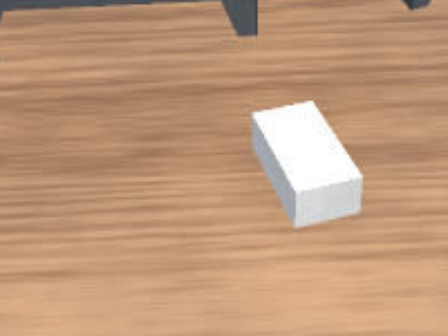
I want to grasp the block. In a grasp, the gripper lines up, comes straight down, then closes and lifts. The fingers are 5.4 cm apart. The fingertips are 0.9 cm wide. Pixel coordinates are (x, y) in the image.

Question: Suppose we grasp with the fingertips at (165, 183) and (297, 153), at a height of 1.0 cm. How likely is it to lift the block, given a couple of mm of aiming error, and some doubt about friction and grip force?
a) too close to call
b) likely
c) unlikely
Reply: c
